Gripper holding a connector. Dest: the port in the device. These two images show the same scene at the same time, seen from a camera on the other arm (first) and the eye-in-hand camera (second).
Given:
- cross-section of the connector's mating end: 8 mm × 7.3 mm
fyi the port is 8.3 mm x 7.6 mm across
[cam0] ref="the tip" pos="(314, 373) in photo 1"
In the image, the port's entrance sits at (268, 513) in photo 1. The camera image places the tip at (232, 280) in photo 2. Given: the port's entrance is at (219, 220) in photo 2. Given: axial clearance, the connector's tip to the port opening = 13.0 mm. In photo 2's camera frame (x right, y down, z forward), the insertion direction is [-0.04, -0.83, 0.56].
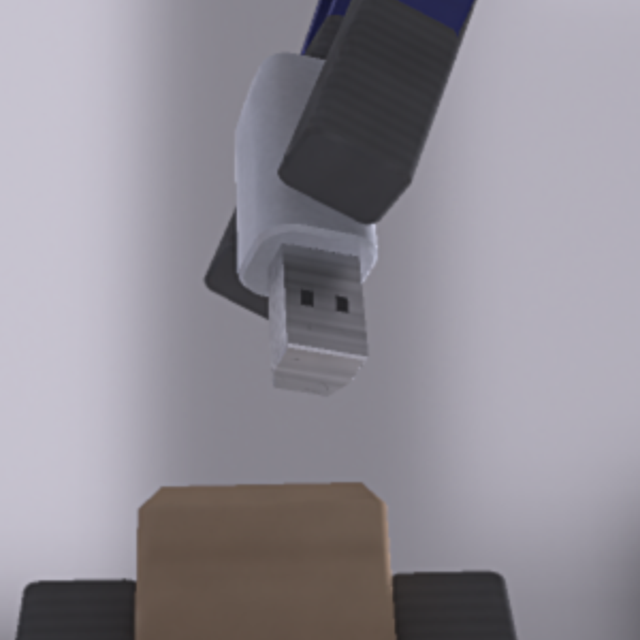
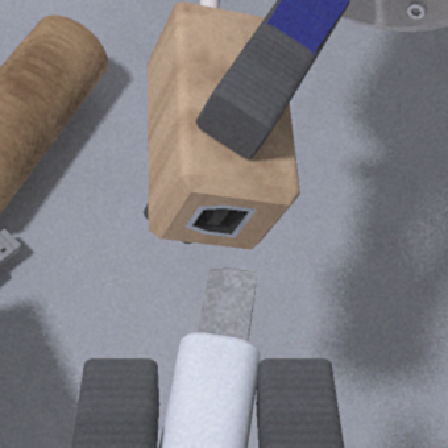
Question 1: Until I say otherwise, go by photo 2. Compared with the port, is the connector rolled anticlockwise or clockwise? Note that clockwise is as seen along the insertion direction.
Anticlockwise

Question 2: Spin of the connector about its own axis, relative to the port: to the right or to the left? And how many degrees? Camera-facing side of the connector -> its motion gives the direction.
Left, 19°

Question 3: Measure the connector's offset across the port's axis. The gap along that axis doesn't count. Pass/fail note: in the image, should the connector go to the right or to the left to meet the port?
To the left

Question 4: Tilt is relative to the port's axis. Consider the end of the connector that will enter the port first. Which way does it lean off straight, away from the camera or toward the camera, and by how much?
Away from the camera, 4°

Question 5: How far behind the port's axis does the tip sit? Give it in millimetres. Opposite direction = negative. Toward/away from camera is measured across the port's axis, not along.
-4.3

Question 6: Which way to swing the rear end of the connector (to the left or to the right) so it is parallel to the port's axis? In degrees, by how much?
Right, 12°

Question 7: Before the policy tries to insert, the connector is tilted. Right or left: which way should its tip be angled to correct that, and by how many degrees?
Left, 12 degrees
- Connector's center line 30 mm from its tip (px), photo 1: (299, 134)
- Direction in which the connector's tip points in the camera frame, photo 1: [0.02, 0.75, -0.67]
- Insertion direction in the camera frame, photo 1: [0.02, 0.87, -0.48]
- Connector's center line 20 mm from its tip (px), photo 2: (211, 405)
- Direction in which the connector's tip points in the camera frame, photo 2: [0.17, -0.78, 0.61]
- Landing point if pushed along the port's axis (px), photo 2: (228, 206)
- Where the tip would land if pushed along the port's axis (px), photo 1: (320, 512)

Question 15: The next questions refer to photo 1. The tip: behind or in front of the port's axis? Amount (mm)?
Behind, 0.2 mm
